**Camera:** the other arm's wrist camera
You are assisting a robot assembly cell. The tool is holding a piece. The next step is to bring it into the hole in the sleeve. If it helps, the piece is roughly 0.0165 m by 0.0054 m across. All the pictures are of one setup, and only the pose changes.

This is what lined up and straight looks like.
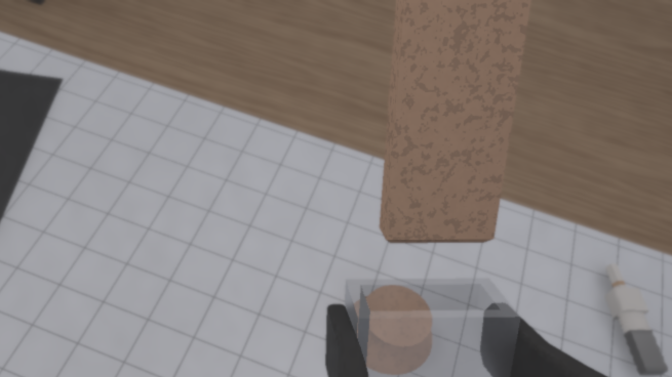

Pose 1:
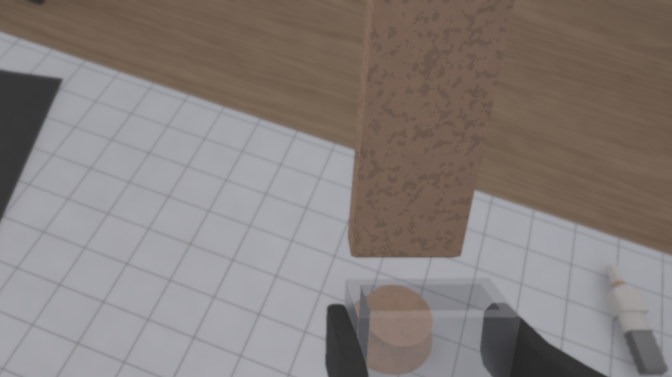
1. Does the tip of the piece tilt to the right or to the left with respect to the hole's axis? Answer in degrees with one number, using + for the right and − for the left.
-3
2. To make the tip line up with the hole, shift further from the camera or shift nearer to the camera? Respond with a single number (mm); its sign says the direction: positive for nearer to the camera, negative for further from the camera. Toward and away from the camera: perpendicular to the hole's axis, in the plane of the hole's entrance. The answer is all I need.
-2.9
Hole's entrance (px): (427, 296)

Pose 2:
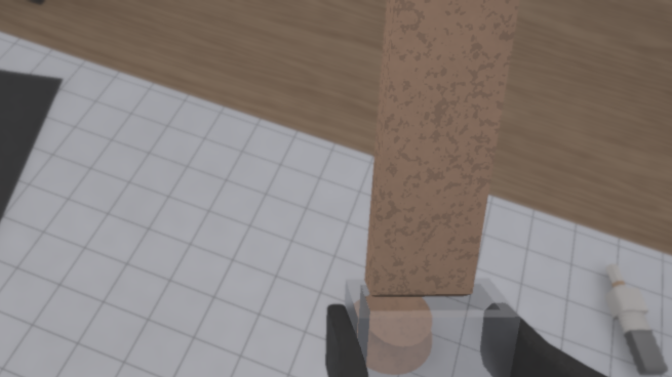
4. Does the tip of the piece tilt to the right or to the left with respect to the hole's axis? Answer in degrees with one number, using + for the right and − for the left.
-1
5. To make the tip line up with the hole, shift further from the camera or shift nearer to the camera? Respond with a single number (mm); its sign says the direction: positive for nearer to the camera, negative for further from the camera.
+0.9
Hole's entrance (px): (427, 296)

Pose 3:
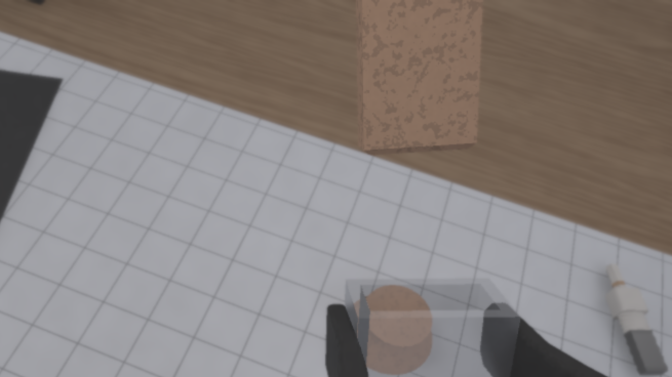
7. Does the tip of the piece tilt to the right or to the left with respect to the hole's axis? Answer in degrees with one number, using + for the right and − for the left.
+5
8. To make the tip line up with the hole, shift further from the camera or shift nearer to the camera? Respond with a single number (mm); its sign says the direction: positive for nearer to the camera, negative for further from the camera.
+1.1
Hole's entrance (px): (427, 296)
